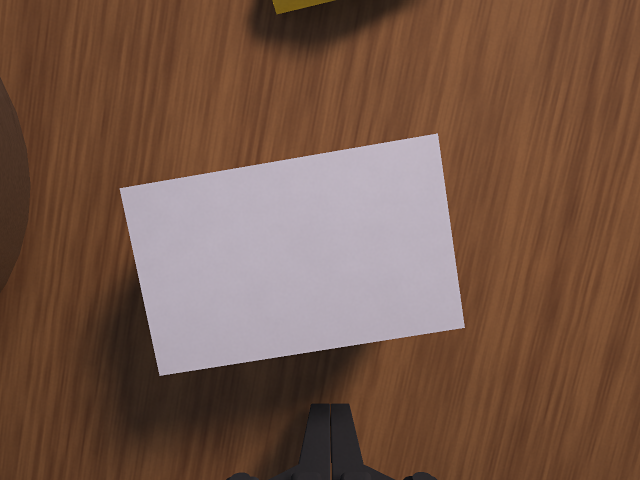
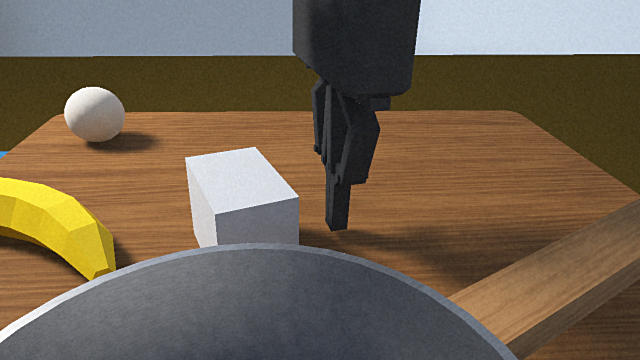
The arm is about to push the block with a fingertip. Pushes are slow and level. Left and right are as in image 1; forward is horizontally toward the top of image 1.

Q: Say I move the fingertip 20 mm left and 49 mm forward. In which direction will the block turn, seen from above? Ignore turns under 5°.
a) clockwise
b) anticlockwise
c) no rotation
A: a
